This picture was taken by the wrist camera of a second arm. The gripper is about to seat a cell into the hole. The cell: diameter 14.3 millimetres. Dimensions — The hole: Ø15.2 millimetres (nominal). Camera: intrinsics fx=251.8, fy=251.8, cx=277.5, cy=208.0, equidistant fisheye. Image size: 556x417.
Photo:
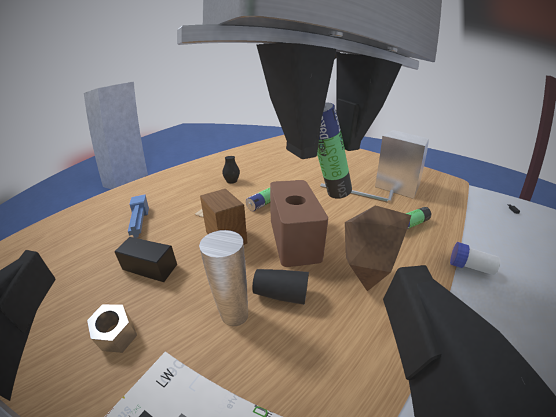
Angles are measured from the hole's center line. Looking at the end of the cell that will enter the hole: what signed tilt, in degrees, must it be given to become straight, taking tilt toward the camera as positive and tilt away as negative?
14°

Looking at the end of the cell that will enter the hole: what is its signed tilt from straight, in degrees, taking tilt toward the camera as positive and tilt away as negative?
-14°

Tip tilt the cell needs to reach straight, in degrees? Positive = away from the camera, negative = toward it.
-14°

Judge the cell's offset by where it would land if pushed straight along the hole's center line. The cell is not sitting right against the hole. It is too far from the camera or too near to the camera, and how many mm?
Too near to the camera, by 34 mm.

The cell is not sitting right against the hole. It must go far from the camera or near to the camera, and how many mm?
Far from the camera, by 34 mm.

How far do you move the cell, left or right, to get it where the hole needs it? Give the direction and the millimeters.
28 mm left

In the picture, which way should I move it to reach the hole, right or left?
left

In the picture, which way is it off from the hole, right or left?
right

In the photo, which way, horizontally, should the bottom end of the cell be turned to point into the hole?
Left
